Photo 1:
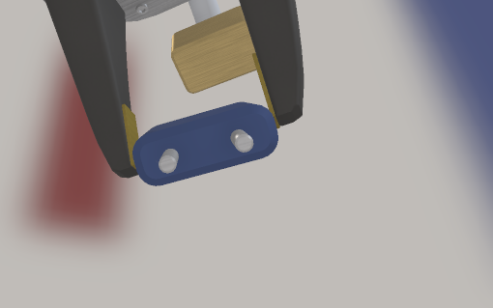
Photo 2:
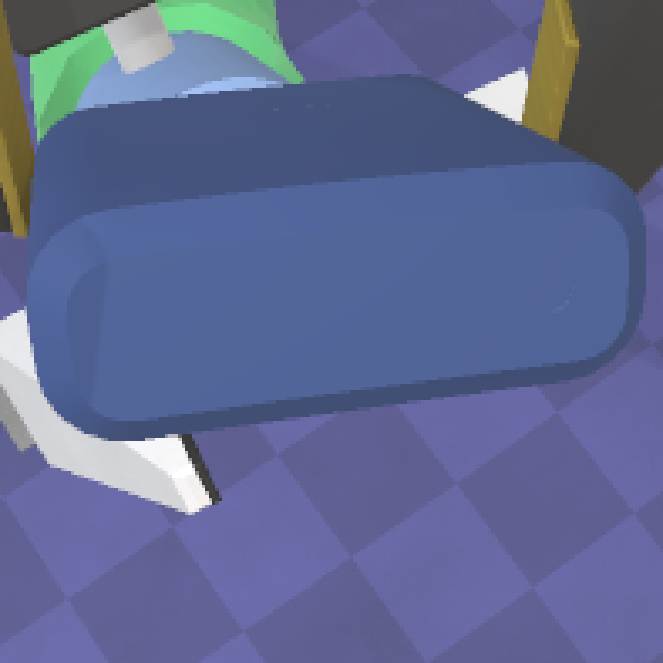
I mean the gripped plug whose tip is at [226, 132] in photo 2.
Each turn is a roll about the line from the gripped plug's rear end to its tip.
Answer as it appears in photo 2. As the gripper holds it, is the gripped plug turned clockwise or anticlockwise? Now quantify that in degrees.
Anticlockwise, 4.5°

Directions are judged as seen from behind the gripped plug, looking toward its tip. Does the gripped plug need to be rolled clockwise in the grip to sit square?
Yes

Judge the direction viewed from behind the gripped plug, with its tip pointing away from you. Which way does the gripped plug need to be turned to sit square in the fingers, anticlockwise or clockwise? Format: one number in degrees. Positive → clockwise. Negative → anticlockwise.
+4.5

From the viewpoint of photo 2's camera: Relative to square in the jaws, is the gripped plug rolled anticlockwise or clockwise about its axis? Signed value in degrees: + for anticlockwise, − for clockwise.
+4.5

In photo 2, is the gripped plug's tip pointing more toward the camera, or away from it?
Away
